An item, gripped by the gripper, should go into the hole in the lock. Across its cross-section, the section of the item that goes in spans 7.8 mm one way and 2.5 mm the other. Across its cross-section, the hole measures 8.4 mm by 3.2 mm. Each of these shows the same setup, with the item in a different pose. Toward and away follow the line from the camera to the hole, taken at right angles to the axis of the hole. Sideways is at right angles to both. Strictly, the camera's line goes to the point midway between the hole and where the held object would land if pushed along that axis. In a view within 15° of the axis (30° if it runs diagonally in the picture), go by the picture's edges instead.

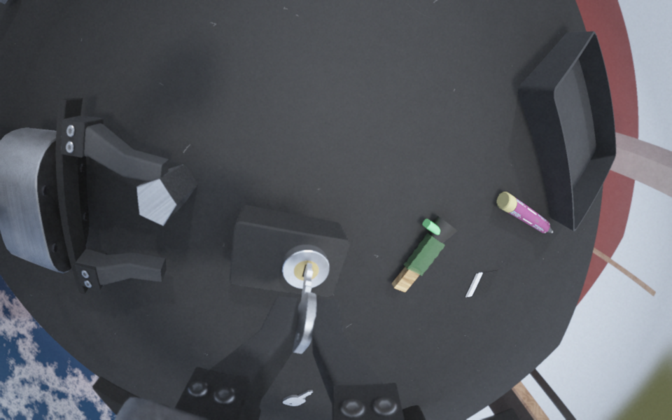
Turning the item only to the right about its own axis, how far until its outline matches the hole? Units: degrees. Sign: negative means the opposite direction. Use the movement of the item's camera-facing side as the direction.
-3.0
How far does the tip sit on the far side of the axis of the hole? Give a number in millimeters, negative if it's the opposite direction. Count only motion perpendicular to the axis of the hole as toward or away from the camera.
-6
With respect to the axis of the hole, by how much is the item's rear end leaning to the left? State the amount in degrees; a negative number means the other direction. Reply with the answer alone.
12.9
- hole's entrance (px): (306, 271)

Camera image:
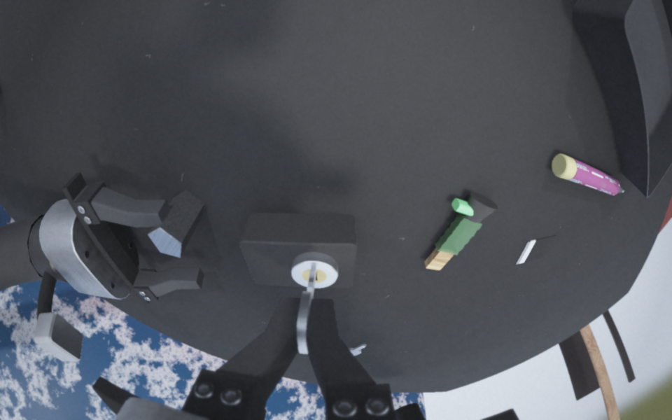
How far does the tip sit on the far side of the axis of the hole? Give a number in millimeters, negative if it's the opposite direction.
-9
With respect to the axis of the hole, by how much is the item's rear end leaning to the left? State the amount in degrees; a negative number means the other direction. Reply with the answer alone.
2.5
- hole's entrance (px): (314, 276)

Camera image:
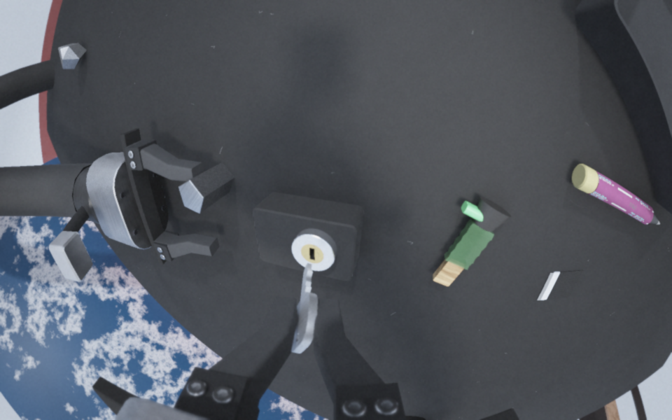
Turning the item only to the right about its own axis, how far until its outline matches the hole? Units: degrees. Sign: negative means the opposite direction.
-23.1
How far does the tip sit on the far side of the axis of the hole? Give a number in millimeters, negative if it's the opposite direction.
-3
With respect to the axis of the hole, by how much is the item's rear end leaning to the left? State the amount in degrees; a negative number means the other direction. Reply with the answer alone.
-16.8
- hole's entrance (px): (312, 254)

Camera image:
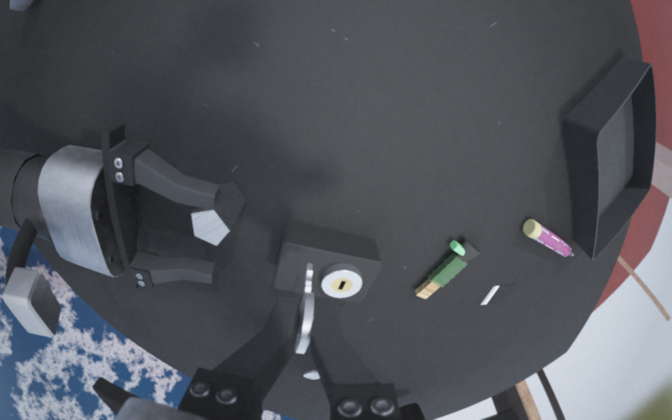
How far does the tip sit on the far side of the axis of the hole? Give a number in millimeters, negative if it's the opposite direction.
-28
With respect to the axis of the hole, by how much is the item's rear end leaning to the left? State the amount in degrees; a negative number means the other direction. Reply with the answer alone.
3.1
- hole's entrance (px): (341, 285)
